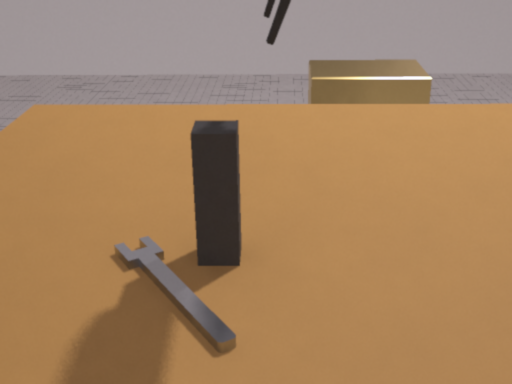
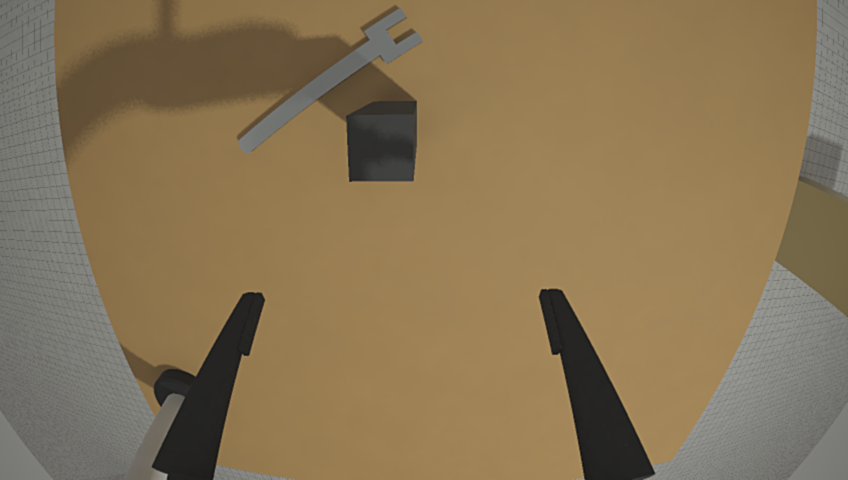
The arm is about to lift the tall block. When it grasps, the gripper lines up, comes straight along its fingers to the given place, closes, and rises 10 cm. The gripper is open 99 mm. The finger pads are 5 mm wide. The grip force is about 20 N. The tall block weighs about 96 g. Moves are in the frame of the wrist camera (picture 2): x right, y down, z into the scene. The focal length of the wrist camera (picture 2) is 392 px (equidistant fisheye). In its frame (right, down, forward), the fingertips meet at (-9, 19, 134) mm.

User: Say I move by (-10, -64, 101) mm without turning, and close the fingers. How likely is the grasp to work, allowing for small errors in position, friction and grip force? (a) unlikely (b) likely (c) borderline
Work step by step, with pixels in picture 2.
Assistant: Open fingertips: (313, 169) and (473, 164)
Their height above the table: 54 mm
Way in: clear.
Between the pads: nothing. They close 2 mm to the side of it.
Answer: a

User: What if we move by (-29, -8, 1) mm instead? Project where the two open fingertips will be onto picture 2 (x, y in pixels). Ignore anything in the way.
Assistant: (199, 272) and (458, 271)

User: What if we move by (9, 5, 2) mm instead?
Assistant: (289, 308) and (561, 303)

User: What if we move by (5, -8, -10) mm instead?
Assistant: (264, 275) and (563, 270)

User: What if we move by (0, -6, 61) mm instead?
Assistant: (310, 267) and (504, 264)

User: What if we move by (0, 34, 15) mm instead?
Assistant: (283, 372) and (524, 371)

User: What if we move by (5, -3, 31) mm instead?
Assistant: (302, 280) and (530, 276)

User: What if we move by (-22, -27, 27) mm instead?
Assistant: (241, 225) and (468, 219)

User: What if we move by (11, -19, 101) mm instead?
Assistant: (346, 242) and (509, 239)
